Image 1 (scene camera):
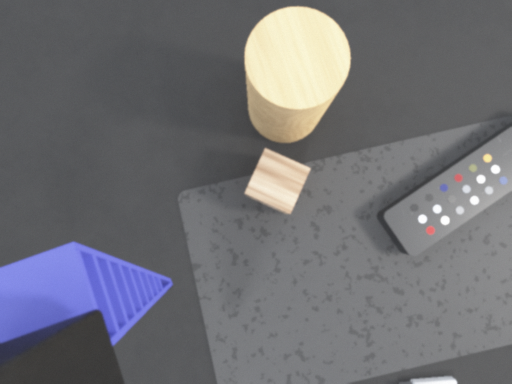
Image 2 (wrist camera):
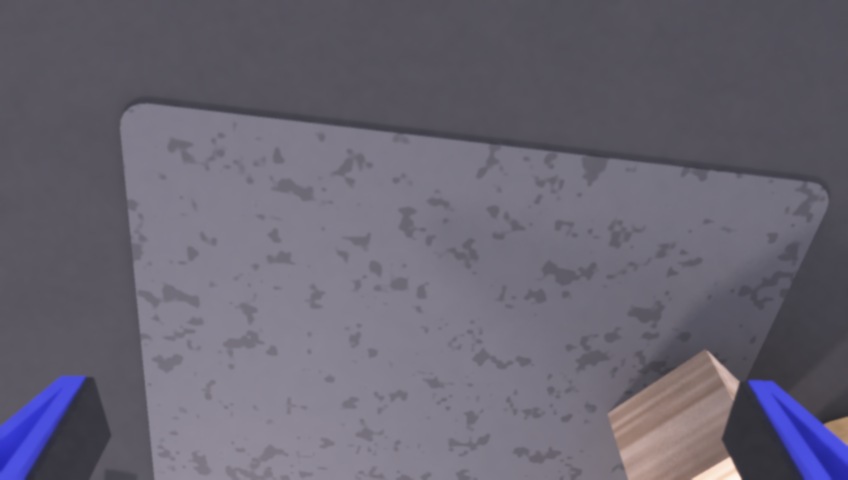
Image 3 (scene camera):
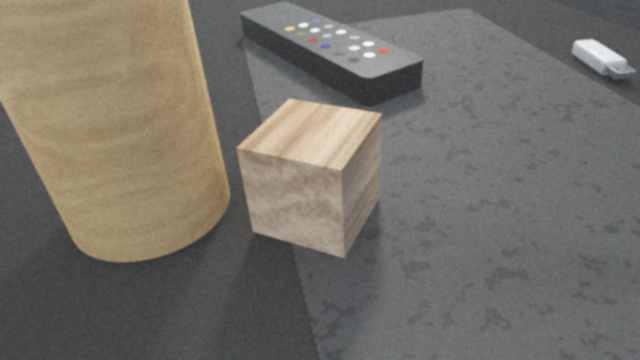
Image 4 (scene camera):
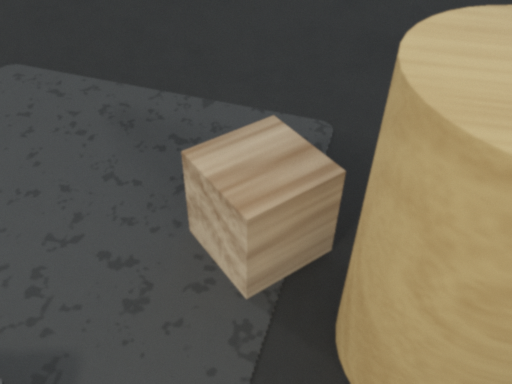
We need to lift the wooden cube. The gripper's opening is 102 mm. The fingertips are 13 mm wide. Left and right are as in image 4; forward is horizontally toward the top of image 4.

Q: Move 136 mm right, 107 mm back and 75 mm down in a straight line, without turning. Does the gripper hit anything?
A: Yes
